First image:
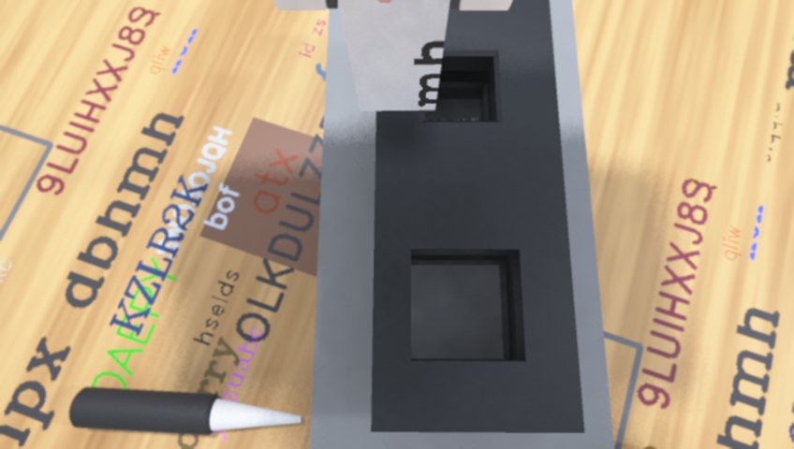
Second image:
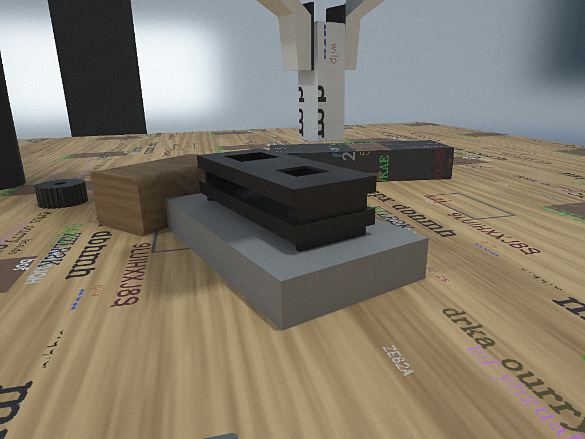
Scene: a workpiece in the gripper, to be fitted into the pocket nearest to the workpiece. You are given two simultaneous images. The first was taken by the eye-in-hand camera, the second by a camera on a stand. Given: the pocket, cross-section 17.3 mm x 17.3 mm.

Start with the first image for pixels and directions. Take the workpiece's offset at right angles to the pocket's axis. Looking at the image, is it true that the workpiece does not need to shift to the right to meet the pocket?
No

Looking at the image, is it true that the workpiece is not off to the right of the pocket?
Yes

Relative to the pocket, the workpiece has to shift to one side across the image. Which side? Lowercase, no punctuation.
right

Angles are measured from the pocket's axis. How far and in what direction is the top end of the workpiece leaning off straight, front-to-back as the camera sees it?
2° toward the camera

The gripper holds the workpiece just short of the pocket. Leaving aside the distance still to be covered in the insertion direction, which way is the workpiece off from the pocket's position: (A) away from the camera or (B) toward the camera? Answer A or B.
B

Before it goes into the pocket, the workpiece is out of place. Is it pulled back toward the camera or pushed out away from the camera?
Pulled back

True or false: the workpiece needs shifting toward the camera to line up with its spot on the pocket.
False
